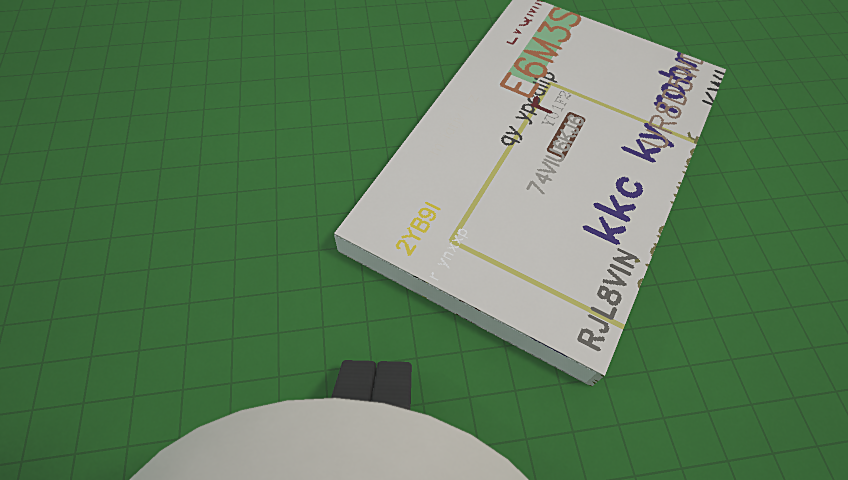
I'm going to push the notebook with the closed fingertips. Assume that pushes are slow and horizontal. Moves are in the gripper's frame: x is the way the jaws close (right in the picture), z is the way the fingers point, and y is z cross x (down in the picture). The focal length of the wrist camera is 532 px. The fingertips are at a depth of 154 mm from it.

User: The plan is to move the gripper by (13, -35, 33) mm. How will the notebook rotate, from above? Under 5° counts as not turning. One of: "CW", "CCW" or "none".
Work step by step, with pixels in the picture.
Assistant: The push goes from (376, 374) to (424, 234).
In the picture, it goes mostly up.
The center of mass is at (548, 153).
The push's line passes left of the center of mass.
Pushing up, left of the center of mass, turns it clockwise.
Answer: CW

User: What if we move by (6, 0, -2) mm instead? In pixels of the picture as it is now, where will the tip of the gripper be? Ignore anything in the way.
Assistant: (397, 378)

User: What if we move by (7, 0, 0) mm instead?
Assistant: (402, 373)

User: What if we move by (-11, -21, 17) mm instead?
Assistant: (346, 284)
